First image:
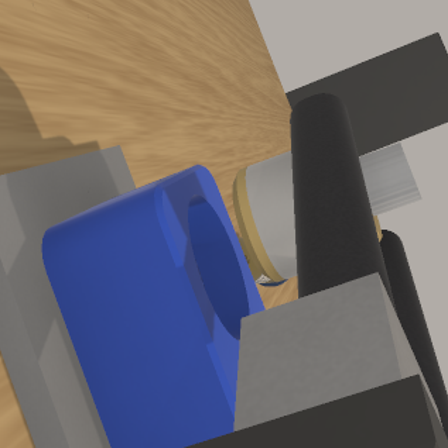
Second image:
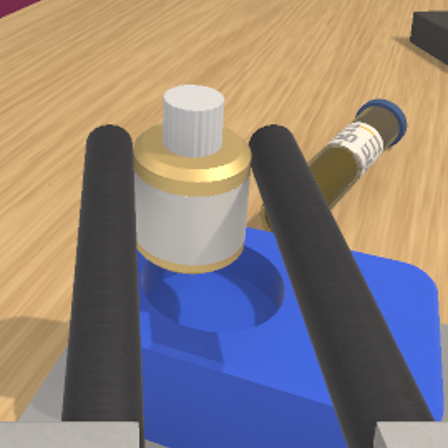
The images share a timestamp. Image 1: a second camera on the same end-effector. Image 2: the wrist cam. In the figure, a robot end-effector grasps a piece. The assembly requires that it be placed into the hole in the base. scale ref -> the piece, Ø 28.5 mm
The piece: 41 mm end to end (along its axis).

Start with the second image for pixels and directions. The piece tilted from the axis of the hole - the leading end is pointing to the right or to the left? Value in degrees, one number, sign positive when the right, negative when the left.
0

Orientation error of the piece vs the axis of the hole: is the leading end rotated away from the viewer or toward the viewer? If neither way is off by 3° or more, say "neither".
neither

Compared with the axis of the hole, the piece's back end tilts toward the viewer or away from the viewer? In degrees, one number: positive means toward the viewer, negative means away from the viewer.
2
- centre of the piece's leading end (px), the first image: (252, 226)
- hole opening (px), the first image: (220, 265)
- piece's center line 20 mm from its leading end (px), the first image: (328, 199)
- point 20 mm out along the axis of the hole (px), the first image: (294, 237)
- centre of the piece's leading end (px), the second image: (187, 241)
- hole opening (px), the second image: (212, 280)
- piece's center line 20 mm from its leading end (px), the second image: (190, 174)
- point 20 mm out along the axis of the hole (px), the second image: (215, 214)
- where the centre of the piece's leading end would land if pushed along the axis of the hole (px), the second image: (186, 279)
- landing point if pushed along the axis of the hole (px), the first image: (209, 243)
